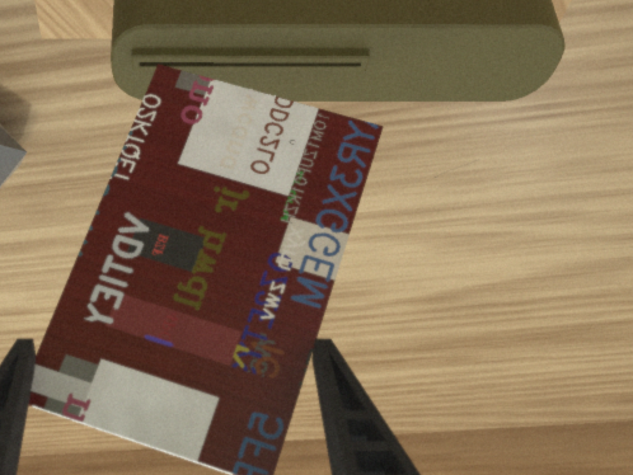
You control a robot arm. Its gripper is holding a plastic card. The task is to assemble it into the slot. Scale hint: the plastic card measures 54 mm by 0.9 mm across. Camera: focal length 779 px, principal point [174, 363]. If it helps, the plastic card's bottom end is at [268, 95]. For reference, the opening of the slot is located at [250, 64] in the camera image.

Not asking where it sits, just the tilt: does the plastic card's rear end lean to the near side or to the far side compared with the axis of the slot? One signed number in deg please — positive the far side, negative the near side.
8
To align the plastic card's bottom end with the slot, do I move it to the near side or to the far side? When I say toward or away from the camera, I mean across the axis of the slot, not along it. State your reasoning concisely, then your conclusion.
Tip at [268, 95], slot at [250, 64]
Gap along the axis ≈ 15.5 mm
Pushed straight in, it lands at [265, 47]
Its miss has a component of 15.2 px to the near side
Scale that way ≈ 3.31 px/mm
Offset = 15.2 / 3.31 = 4.6 mm
Answer: Far side
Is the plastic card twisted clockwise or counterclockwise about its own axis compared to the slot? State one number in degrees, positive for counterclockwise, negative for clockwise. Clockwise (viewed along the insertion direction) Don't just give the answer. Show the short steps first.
Across its tip, its midline runs from [163, 66] to [377, 125]
Matched to the slot, that would run from [163, 66] to [377, 125]
So it's rolled about 0°
Answer: 0
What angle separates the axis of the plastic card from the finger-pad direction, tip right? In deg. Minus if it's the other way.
19
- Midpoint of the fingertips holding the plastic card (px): [174, 348]
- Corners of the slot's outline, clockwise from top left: [143, 62], [357, 62], [356, 66], [143, 66]
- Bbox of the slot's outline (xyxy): [143, 62, 357, 66]
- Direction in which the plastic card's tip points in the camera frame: [0.33, -0.91, 0.26]
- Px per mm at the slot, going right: 4.1
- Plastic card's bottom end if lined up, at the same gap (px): [252, 111]
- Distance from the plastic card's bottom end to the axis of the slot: 6.0 mm
